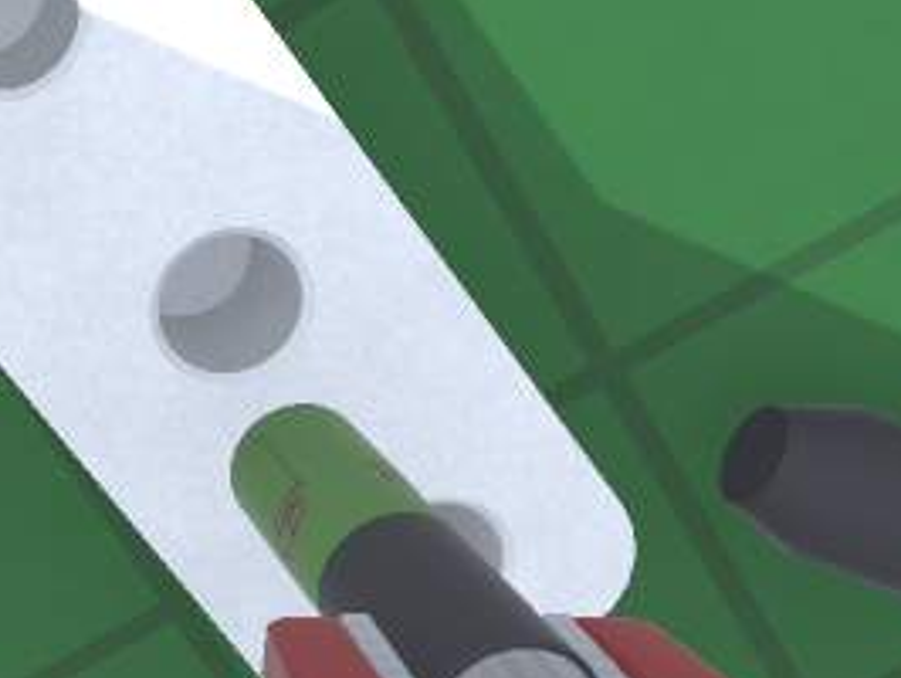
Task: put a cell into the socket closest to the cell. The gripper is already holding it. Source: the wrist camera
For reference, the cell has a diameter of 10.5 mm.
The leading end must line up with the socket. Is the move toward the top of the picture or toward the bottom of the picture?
up
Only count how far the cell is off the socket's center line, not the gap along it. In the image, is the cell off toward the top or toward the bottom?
Bottom
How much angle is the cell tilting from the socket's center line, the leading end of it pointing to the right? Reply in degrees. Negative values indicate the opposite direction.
-1
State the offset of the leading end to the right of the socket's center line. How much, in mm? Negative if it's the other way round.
3.1
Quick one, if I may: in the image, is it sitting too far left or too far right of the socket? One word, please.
right
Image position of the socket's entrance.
(232, 307)
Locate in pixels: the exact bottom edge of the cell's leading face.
(289, 526)
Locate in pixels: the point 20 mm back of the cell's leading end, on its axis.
(379, 564)
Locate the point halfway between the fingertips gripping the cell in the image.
(449, 640)
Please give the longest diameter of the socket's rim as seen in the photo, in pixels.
149
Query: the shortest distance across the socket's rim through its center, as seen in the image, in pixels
134
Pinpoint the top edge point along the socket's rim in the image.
(239, 236)
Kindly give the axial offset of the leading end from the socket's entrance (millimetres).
11.1
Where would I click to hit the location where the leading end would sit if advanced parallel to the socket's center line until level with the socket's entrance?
(259, 419)
